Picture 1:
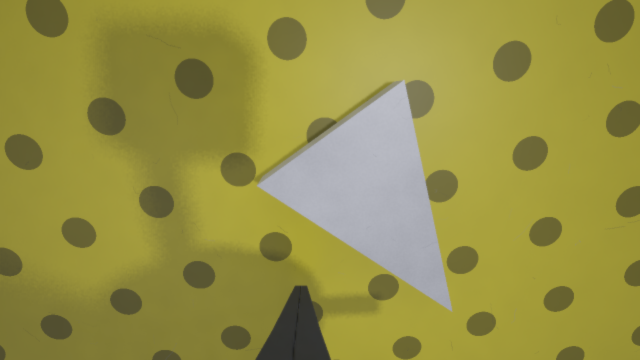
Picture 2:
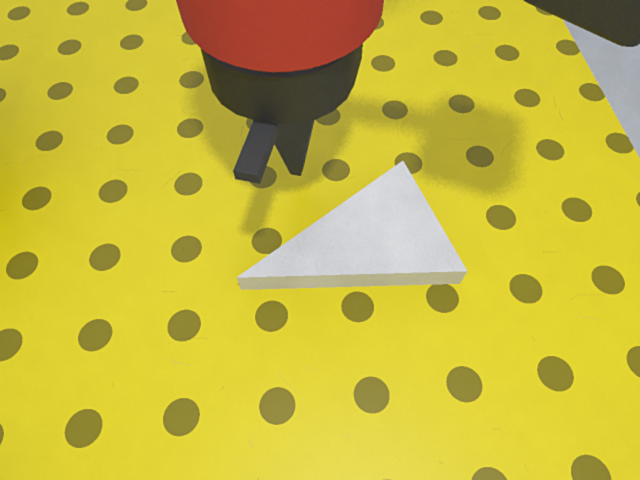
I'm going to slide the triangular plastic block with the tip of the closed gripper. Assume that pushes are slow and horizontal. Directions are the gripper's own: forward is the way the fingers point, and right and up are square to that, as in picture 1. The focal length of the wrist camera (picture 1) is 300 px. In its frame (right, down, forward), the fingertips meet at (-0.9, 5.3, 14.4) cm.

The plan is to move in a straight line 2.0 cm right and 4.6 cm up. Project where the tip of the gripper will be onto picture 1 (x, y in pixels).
(340, 197)

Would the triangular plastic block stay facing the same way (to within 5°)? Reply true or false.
false
